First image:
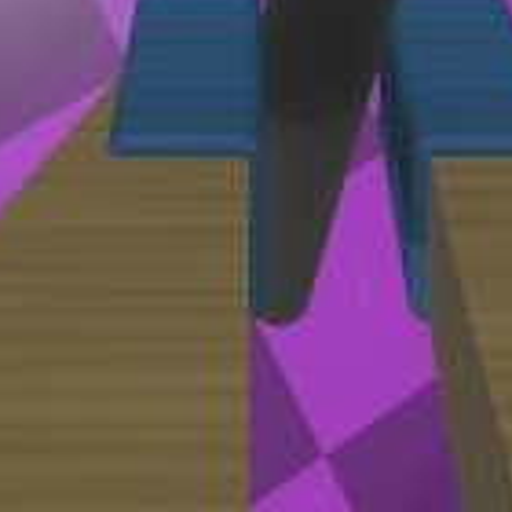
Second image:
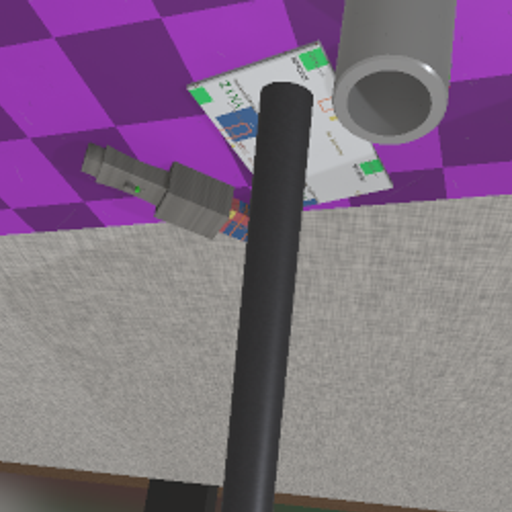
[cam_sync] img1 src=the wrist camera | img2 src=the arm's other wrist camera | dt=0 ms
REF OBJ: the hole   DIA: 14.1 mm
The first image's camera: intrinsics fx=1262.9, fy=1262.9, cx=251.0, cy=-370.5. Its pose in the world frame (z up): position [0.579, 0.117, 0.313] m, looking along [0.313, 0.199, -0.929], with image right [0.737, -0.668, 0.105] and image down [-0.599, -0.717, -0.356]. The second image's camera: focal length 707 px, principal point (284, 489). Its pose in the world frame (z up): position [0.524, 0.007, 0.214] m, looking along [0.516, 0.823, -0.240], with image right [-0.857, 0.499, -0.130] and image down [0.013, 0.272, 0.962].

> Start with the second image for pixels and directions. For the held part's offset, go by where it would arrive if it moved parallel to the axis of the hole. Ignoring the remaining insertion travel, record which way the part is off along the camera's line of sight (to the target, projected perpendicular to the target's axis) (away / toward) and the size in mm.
Toward, 1.6 mm

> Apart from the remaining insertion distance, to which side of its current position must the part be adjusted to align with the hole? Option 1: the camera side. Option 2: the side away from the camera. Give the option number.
2
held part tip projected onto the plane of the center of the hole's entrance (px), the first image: (276, 288)
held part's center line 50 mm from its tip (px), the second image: (257, 401)
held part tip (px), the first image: (278, 290)
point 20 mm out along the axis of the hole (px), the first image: (157, 325)
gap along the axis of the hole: 2.3 mm
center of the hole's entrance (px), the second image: (388, 105)

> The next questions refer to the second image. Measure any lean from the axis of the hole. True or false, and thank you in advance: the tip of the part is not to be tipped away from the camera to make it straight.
False

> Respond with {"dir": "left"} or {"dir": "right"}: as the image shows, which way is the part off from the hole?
{"dir": "left"}

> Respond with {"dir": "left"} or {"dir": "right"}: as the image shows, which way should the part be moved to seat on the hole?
{"dir": "right"}
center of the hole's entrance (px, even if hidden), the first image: (152, 301)
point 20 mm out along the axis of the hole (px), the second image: (376, 209)
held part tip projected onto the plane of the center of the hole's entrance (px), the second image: (288, 84)
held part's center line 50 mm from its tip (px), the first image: (294, 200)
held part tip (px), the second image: (287, 95)
